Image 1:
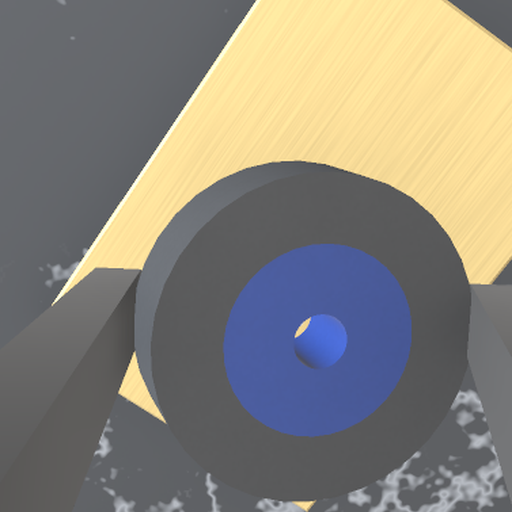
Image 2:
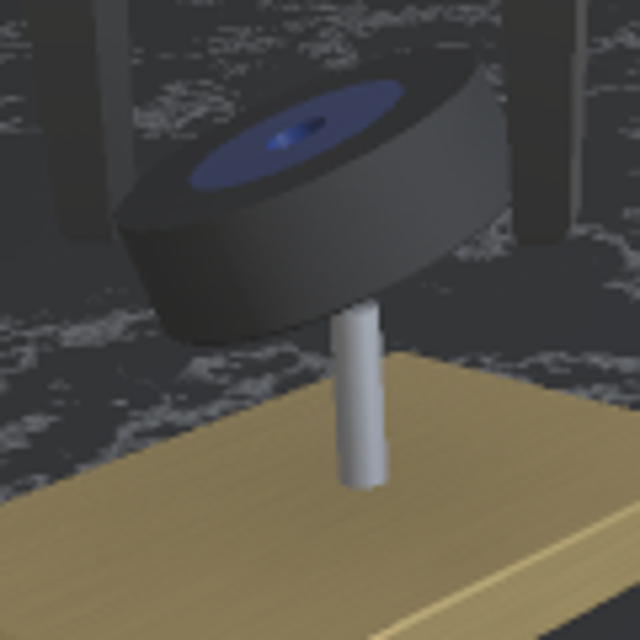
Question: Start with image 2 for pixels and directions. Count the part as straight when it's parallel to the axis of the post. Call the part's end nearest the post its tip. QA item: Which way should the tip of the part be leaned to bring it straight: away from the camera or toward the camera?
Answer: The tip should be leaned 2° toward the camera.

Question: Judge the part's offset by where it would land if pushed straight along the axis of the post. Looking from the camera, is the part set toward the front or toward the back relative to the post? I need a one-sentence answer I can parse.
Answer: It is set toward the front.

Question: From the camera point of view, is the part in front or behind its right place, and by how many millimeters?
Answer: In front, 3 mm

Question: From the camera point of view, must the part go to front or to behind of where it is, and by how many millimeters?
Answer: To behind, 3 mm

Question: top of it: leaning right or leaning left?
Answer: left
